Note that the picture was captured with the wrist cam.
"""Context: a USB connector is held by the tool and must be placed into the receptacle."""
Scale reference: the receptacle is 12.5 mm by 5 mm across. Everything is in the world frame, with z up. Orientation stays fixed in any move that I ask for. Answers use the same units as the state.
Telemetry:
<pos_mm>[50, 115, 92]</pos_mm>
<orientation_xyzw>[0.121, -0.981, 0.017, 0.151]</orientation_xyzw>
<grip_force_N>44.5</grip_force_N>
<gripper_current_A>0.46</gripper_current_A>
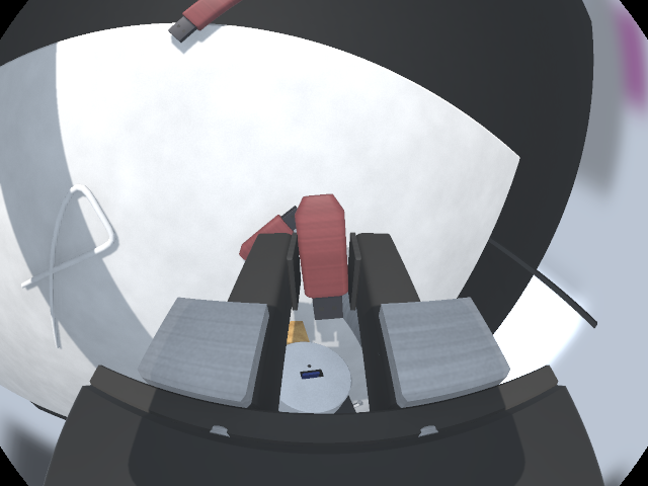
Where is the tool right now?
[50, 115, 92]
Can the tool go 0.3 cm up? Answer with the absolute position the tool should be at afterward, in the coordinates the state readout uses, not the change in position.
[50, 115, 95]
